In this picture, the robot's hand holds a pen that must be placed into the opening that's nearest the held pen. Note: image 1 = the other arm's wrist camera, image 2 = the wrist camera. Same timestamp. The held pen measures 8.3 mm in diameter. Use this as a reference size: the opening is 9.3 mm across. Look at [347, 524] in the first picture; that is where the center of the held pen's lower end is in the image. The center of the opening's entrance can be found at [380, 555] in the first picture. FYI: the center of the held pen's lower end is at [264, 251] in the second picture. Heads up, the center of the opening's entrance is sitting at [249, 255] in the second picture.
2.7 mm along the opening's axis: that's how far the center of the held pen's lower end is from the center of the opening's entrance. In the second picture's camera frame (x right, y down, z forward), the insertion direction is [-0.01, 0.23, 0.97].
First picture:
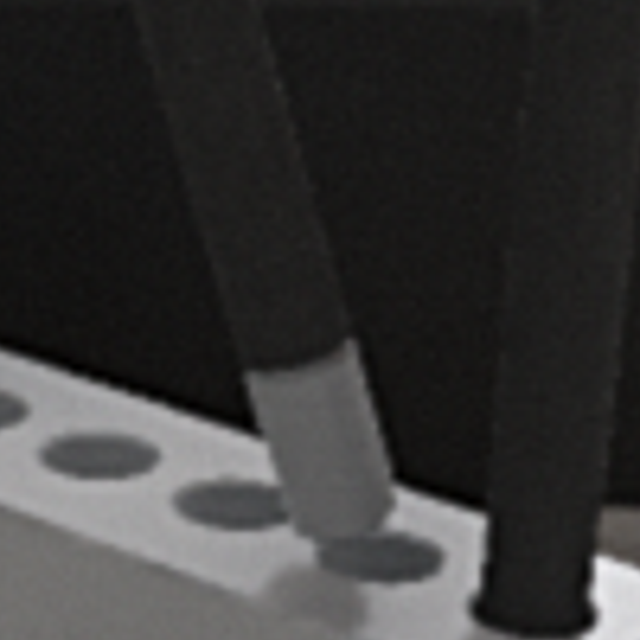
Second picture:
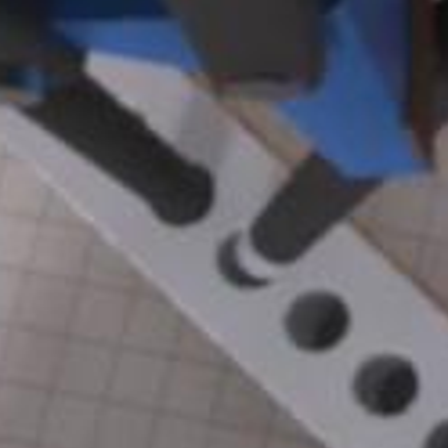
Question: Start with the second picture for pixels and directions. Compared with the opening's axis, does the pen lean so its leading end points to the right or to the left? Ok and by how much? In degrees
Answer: 19° left
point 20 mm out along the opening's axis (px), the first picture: [399, 306]
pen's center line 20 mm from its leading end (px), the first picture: [277, 284]
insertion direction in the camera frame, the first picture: [-0.05, 0.89, 0.45]
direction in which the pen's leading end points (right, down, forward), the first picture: [0.27, 0.85, 0.46]
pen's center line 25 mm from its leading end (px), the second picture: [291, 223]
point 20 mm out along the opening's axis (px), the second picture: [220, 233]
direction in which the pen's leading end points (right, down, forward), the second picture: [-0.33, 0.22, 0.92]
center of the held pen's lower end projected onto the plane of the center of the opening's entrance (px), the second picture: [268, 254]
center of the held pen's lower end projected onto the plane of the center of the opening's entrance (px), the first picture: [345, 556]
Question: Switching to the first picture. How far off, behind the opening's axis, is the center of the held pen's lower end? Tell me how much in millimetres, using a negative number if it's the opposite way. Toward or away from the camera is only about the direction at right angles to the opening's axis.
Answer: -0.6
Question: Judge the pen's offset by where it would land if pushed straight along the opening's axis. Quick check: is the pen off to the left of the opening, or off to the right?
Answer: It's off to the left.
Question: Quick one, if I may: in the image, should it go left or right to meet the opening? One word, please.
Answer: right
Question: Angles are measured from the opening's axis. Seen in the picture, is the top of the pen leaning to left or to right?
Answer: left
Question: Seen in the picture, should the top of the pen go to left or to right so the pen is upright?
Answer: right
